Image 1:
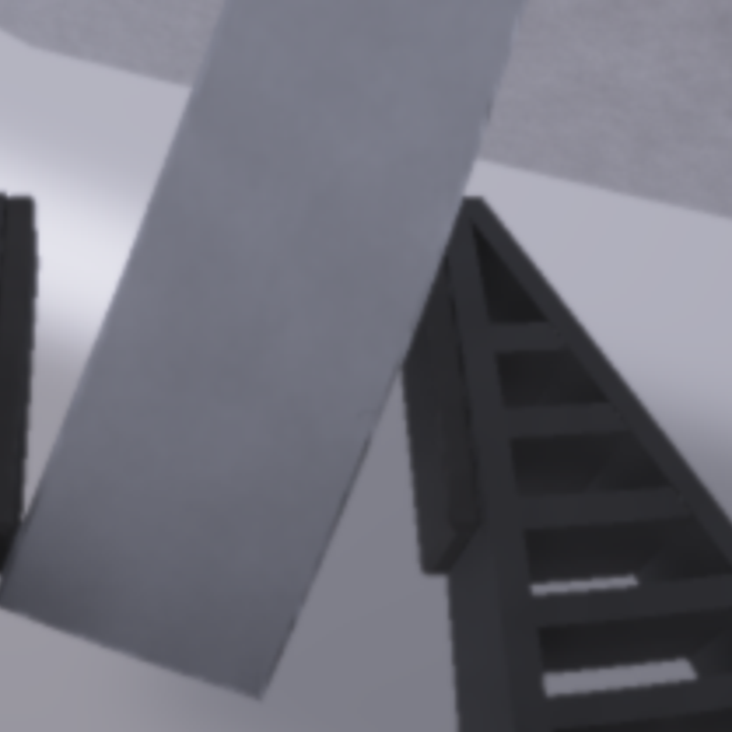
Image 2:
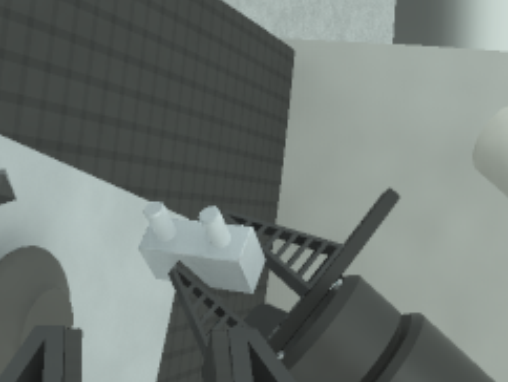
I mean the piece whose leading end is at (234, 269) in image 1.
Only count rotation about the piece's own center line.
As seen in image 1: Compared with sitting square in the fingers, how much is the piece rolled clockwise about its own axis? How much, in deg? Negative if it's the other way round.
+19.7

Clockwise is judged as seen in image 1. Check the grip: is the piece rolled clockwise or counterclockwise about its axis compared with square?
Clockwise
